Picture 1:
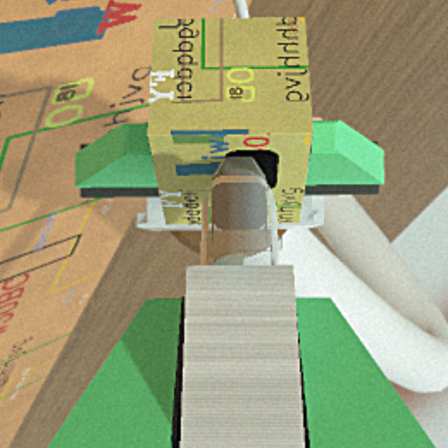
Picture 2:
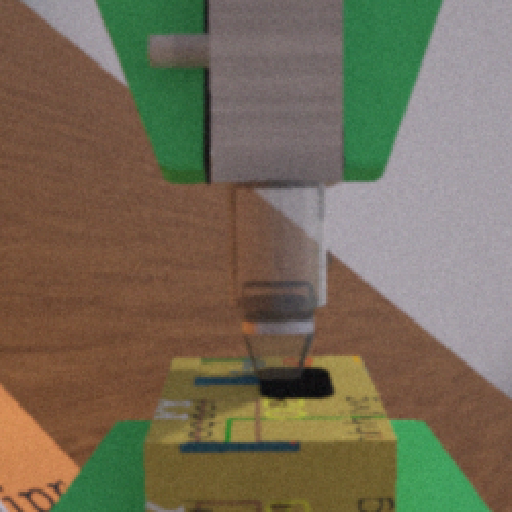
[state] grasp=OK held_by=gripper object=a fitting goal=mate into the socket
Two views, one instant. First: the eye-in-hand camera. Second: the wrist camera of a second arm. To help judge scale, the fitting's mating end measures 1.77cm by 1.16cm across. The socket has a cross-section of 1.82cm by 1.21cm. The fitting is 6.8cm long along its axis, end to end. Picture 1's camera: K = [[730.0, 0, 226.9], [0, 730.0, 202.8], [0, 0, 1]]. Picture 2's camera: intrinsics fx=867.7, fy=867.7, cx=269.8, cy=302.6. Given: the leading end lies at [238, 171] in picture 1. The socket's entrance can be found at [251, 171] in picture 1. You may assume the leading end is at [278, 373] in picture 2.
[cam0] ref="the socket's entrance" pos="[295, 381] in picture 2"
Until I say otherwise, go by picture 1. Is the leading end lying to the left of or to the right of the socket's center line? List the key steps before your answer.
Leading end at [238, 171], socket at [251, 171]
Gap along the axis ≈ 1.0 mm
Pushed straight in, it lands at [238, 167]
Its miss has a component of 12.4 px to the left
Scale that way ≈ 4.47 px/mm
Offset = 12.4 / 4.47 = 2.8 mm
Final answer: Left
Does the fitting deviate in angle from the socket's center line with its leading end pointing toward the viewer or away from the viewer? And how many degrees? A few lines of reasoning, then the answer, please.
If it were straight, the fitting would be seen about 60° from end-on
It's seen about 52° from end-on
Its rear end leans 60 - 52 = 8° toward the viewer, so its leading end points away from the viewer
Final answer: Away, 8 degrees
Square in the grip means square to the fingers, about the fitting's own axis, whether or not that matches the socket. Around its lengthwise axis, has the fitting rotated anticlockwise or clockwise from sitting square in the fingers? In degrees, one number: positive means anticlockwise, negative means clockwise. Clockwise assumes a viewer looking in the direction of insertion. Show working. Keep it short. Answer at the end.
Across its leading end, its midline runs from [222, 171] to [254, 171]
Square in the fingers, that would run from [222, 171] to [254, 171]
So it's rolled about 0°
Final answer: 0
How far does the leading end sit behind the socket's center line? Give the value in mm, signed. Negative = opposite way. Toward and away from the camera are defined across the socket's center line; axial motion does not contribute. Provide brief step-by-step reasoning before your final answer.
Picture 1: leading end at [238, 171], socket at [251, 171]
Picture 2: leading end at [278, 373], socket at [295, 381]
Let g be the gap along the axis, d the offset away from picture 1's camera, and s the offset to the right in picture 1
s ≈ -2.8 mm
In picture 1 it looks 0.0 mm out along the axis: 0.86 g + 0.51 d = 0.0
In picture 2 it looks 1.4 mm out along the axis: 0.95 g - 0.3 d + 0.02 s = 1.4
Solving: g = 1.0 mm, d = -1.7 mm
Final answer: -1.7
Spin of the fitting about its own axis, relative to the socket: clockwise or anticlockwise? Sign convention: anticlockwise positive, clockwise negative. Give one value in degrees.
0
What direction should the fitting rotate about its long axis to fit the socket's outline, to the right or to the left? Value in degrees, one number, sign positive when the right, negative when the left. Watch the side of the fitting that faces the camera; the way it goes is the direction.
0
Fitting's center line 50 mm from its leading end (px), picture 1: [241, 388]
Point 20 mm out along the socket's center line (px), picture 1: [253, 252]
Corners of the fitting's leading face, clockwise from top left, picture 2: [256, 368], [297, 367], [300, 378], [257, 379]
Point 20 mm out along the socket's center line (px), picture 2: [295, 262]
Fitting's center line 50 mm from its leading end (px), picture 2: [274, 67]
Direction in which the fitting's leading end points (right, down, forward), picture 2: [0.01, 1.00, 0.09]
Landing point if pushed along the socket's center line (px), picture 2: [278, 379]
